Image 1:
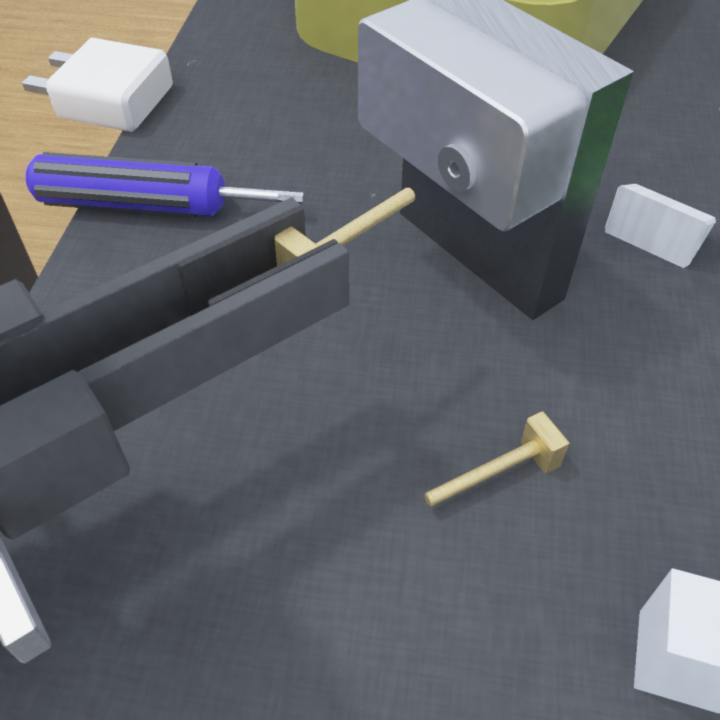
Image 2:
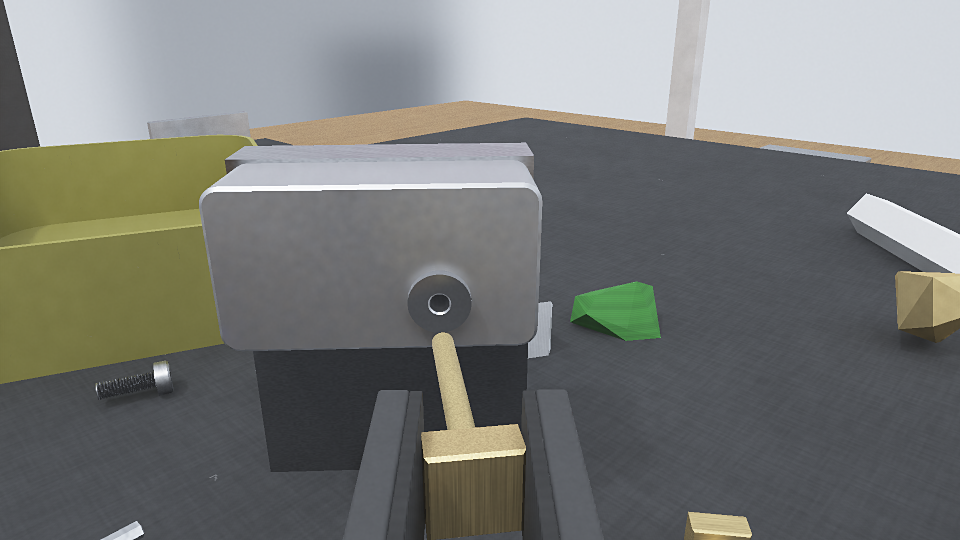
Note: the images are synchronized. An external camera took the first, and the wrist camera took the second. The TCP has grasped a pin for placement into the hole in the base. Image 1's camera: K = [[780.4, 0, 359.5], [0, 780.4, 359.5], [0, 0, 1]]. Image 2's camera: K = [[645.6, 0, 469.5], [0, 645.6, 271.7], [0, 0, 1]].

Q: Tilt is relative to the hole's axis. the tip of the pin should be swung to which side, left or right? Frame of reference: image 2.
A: right
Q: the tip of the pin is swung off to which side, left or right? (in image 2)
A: left
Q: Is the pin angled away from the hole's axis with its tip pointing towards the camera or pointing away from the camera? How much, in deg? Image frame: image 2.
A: away, 1 degree
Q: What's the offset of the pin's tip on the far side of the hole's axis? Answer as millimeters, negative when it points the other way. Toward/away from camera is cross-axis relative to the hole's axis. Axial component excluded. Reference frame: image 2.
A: 0.0
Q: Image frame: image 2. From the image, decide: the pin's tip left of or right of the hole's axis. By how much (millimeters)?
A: right, 0.7 mm
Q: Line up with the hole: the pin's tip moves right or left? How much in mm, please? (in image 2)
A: left, 0.7 mm
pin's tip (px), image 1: (410, 194)
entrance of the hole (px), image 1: (453, 169)
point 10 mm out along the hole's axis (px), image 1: (428, 182)
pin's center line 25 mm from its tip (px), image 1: (347, 233)
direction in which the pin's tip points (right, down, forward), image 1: [0.72, -0.53, 0.46]
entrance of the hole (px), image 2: (439, 304)
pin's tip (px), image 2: (442, 341)
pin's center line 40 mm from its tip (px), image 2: (471, 473)
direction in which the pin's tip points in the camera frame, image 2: [-0.14, -0.35, 0.93]
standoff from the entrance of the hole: 17.4 mm
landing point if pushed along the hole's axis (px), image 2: (442, 304)
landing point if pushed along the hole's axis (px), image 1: (455, 170)
